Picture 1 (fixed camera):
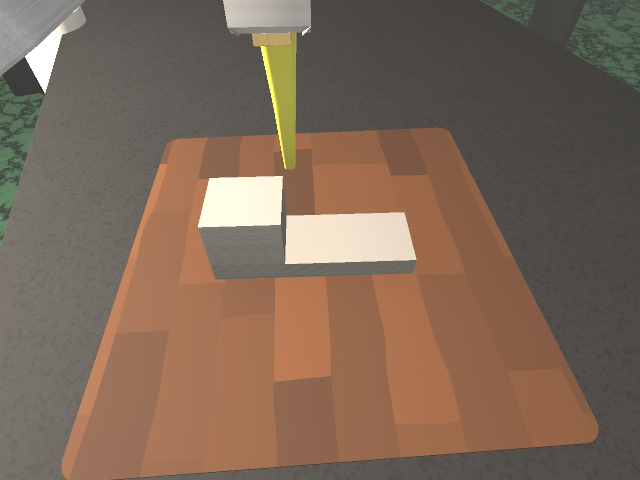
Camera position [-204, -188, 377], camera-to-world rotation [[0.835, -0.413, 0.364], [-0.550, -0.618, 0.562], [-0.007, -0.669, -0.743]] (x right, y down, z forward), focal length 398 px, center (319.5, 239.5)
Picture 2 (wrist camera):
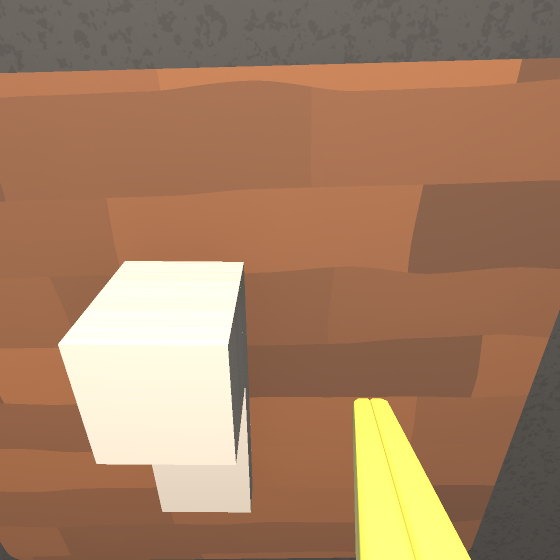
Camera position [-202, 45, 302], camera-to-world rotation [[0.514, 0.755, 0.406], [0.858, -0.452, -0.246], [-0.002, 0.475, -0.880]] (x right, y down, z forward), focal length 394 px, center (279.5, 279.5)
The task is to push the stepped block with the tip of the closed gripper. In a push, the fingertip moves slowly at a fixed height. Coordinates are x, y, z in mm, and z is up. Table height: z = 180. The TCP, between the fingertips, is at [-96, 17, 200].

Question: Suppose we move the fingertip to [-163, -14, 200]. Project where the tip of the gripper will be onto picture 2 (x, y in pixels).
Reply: [181, 303]

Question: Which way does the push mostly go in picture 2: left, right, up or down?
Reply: left

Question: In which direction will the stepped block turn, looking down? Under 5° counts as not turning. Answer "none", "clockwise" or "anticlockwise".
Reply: anticlockwise
